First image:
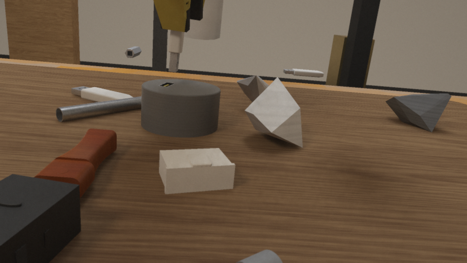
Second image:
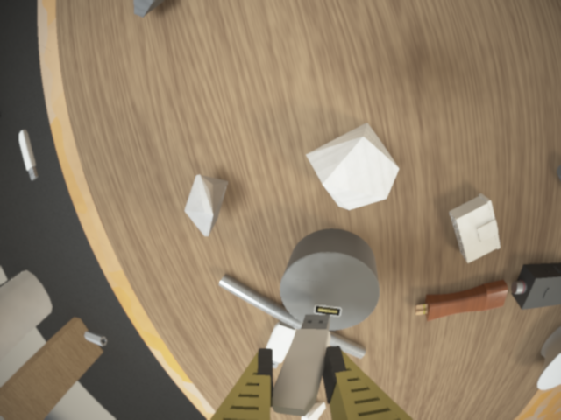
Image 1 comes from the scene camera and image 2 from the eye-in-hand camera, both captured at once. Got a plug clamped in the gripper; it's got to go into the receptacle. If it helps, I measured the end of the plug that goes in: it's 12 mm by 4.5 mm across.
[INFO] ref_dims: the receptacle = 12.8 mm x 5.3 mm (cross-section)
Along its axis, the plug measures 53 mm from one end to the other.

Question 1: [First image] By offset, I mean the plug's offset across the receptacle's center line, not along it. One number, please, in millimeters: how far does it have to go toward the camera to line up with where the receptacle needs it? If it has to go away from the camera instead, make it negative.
+3.2 mm
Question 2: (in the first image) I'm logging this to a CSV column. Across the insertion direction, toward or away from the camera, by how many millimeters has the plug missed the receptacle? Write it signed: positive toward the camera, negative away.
-3.2
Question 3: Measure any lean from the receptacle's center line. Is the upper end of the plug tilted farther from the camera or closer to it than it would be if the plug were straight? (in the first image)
farther
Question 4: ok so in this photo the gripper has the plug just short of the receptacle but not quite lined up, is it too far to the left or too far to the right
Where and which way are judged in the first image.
too far to the right
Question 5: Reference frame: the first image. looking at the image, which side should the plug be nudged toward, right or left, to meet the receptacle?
left
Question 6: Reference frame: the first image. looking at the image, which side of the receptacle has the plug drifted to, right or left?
right
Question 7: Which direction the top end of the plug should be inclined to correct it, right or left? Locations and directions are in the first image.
It should be inclined to the left.
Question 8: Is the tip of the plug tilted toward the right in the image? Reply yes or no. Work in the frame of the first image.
no
